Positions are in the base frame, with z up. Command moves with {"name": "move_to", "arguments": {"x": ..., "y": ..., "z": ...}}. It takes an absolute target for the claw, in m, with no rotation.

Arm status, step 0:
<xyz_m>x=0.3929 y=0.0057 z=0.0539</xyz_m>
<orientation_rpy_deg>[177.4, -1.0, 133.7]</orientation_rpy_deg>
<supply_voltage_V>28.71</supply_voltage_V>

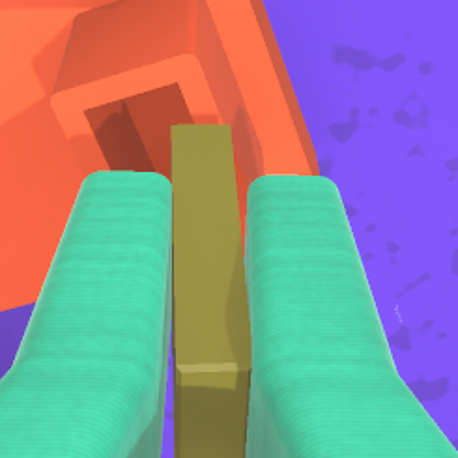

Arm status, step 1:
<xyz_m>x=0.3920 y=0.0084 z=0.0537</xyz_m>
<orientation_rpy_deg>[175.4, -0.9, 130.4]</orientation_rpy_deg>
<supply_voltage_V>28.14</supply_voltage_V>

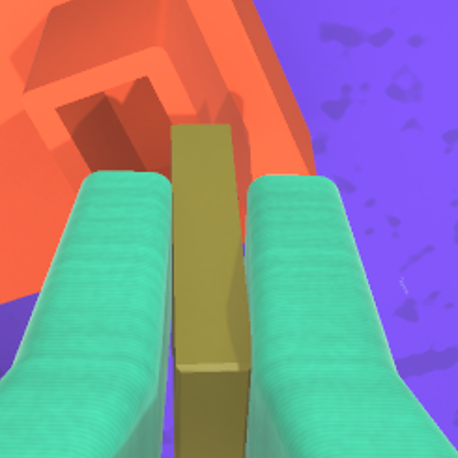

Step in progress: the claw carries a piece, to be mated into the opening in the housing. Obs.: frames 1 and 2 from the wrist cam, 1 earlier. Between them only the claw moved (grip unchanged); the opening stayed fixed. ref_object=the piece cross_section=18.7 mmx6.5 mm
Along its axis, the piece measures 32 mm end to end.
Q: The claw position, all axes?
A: x=0.3920 y=0.0084 z=0.0537
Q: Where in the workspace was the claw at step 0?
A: x=0.3929 y=0.0057 z=0.0539
